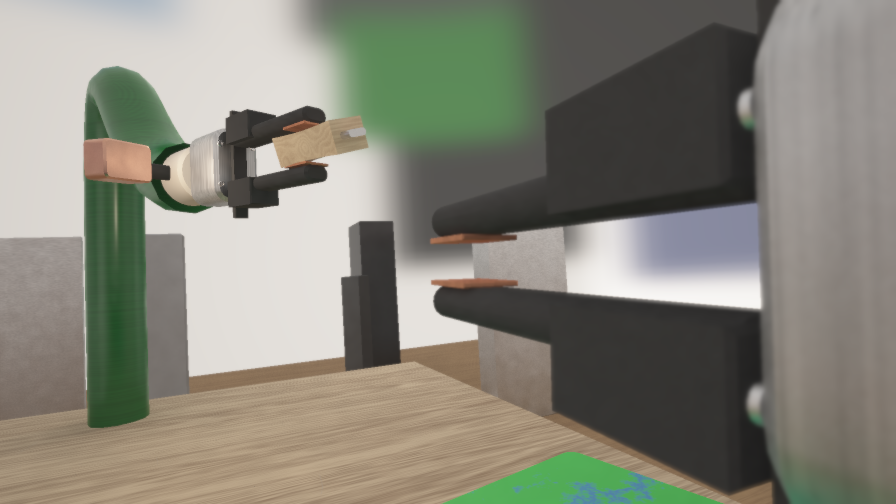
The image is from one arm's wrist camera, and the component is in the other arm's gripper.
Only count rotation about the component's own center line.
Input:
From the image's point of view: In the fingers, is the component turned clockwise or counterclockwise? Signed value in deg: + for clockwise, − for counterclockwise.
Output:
-17.7
